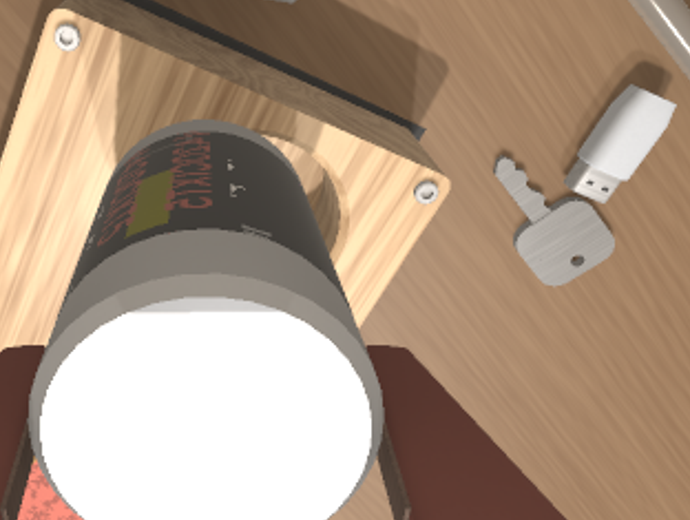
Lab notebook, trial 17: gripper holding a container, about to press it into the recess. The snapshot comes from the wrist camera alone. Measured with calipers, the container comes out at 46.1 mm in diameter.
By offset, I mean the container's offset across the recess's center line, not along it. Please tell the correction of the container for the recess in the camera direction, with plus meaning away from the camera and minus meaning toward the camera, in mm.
+11 mm
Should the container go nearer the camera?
No
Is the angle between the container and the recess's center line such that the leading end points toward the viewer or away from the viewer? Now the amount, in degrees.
Away, 4°
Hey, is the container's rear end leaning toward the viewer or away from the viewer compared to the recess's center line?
Toward
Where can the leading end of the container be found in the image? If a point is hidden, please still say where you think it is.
(204,216)
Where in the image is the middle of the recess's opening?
(248,226)
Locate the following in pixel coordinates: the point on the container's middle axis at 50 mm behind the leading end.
(205,335)
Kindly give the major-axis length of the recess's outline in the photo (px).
186 px
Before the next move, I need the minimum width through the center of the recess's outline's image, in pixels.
165 px
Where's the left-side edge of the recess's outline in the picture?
(156,232)
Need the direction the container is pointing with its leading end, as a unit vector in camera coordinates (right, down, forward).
[0.00, -0.41, 0.91]
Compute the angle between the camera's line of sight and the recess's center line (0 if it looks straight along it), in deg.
27°
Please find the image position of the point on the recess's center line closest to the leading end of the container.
(252,255)
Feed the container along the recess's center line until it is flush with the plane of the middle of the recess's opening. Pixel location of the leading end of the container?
(204,189)
